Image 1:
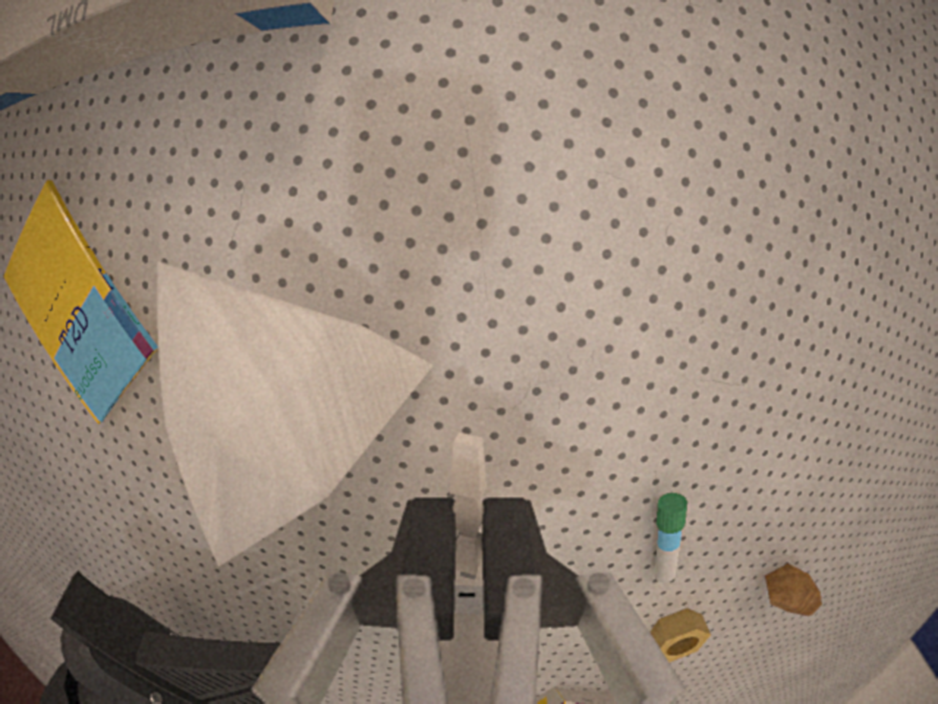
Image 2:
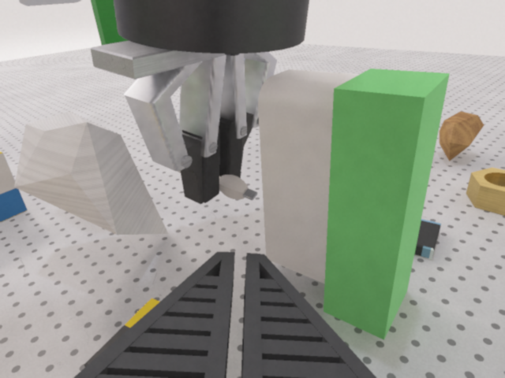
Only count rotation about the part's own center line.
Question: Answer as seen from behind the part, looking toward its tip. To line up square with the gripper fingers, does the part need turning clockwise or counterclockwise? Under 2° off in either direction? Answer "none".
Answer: counterclockwise
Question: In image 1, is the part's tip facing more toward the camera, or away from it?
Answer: away
